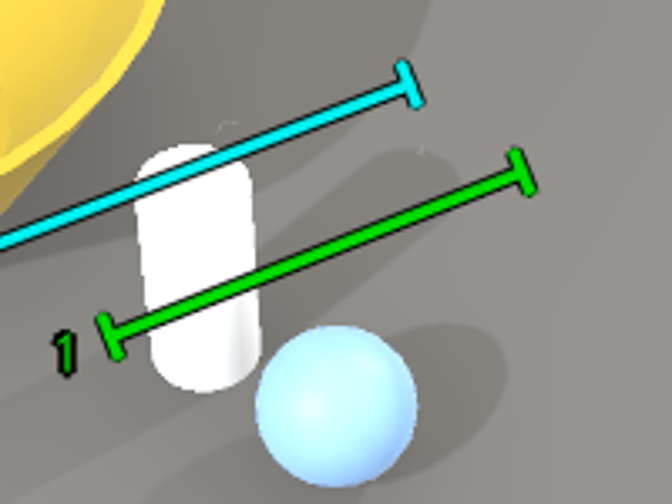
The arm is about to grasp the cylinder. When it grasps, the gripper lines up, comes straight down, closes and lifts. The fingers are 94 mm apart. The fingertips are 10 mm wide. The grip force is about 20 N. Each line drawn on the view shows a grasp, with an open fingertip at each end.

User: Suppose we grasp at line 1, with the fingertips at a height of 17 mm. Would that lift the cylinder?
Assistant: Yes
